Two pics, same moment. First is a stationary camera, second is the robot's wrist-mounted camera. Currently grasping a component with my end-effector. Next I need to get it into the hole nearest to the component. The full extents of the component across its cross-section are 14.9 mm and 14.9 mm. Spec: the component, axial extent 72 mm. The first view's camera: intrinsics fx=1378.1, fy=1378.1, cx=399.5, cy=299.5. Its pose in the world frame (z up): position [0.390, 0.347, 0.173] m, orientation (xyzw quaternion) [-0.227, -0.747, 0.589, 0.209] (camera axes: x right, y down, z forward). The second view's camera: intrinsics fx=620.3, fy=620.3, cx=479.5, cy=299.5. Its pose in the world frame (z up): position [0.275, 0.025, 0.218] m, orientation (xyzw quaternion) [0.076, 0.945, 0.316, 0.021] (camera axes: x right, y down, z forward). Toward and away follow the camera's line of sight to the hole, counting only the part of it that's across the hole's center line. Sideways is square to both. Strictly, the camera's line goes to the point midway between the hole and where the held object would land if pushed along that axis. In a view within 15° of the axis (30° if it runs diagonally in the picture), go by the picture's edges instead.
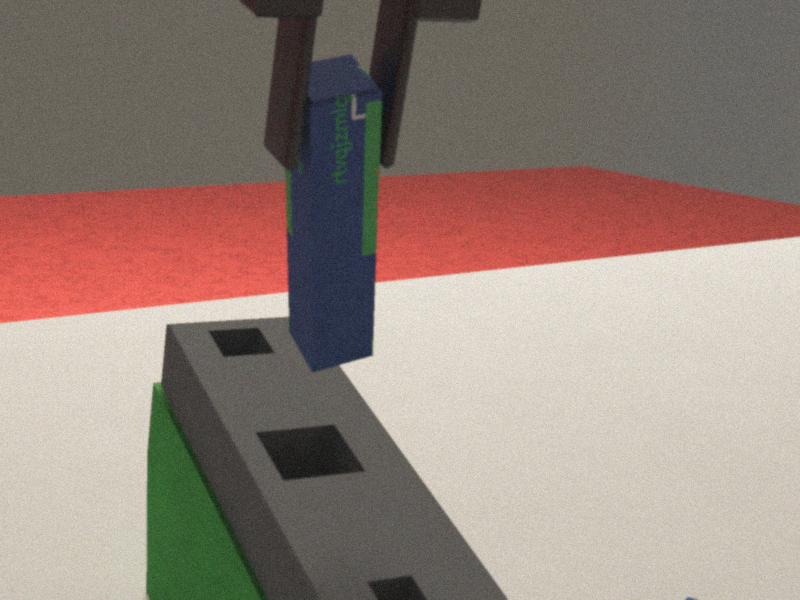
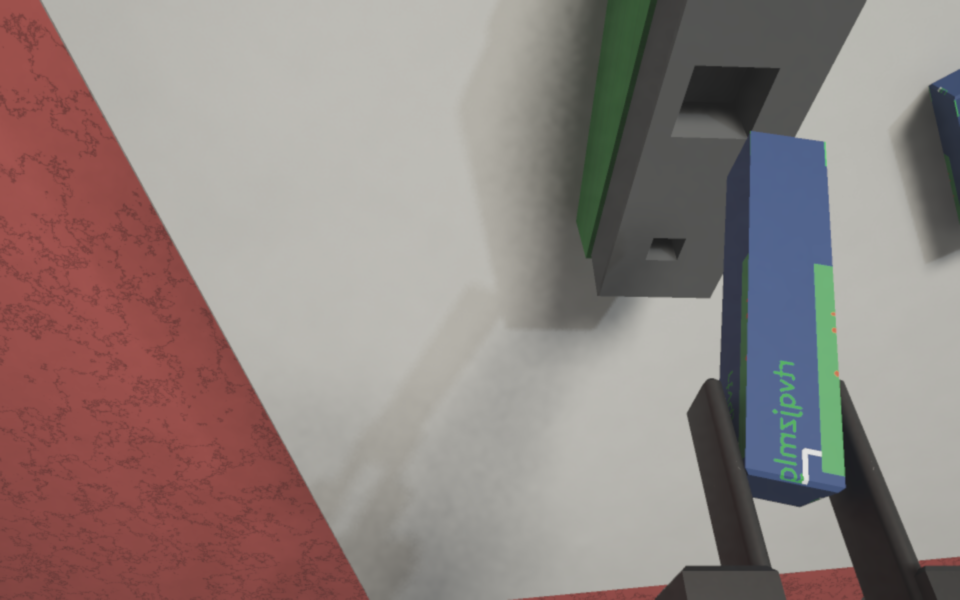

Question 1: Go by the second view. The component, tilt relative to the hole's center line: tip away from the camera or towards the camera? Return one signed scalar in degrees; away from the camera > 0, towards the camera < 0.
-2

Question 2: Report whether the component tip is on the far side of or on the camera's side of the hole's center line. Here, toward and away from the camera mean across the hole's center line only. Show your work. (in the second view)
The second view: tip at (773, 157), hole at (722, 104)
The first view: tip at (330, 346), hole at (309, 451)
Let g be the gap along the axis, d the offset away from the second view's camera, and s the offset to the right in the second view
s ≈ 5.2 mm
In the second view it looks 15.1 mm out along the axis: 0.63 g + 0.77 d - 0.02 s = 15.1
In the first view it looks 24.6 mm out along the axis: 0.84 g - 0.26 d + 0.48 s = 24.6
Solving: g = 25.9 mm, d = -1.4 mm
So: Camera's side

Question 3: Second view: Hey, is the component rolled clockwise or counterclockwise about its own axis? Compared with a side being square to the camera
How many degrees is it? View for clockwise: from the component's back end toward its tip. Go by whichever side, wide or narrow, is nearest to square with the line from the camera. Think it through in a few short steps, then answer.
Across its tip, its midline runs from (741, 153) to (805, 162)
Square to the camera, that would run from (740, 160) to (808, 154)
So it's rolled about 21° clockwise
So: Clockwise, 21 degrees

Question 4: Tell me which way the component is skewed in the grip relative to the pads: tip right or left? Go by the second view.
Right

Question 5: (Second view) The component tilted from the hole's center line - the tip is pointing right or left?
Right

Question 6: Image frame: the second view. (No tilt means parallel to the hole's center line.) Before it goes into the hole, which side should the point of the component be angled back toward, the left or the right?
It should be angled back toward the left.

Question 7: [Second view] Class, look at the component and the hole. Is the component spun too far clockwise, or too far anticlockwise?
anticlockwise

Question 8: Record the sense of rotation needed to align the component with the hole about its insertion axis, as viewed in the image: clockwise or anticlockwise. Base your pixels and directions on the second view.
clockwise

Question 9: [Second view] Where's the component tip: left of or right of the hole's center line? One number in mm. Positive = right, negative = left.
5.2

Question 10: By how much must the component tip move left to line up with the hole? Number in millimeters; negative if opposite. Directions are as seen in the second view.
5.2
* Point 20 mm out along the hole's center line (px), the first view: (320, 378)
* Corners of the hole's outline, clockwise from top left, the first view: (255, 432), (334, 424), (365, 471), (283, 480)
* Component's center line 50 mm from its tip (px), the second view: (774, 369)
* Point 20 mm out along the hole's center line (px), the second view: (744, 156)
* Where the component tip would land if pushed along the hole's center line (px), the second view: (742, 89)
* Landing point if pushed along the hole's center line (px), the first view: (316, 440)

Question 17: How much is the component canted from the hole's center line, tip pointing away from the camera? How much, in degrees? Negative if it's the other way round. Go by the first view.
15

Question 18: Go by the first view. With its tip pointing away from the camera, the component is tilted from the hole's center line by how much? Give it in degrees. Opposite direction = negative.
15
